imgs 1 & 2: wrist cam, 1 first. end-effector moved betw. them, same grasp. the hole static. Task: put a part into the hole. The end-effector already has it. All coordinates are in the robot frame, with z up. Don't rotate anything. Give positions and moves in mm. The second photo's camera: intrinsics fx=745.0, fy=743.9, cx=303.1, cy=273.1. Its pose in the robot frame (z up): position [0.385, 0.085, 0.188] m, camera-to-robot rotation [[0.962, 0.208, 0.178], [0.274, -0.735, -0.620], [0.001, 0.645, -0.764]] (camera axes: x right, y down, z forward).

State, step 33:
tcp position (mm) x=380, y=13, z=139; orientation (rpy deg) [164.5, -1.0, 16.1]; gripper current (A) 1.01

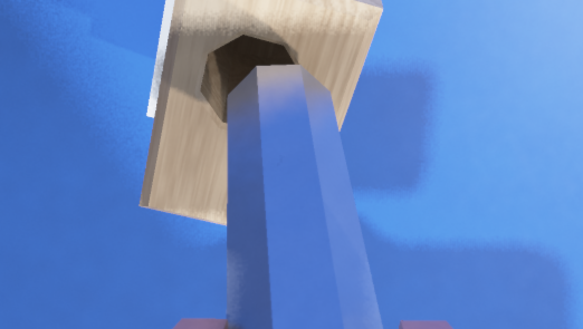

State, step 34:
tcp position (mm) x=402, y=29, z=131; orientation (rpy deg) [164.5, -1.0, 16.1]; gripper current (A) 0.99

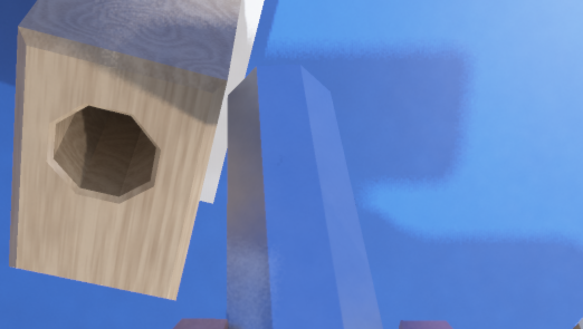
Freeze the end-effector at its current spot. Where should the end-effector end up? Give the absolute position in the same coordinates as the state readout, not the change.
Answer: x=402, y=29, z=131
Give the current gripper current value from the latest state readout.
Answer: 0.99 A
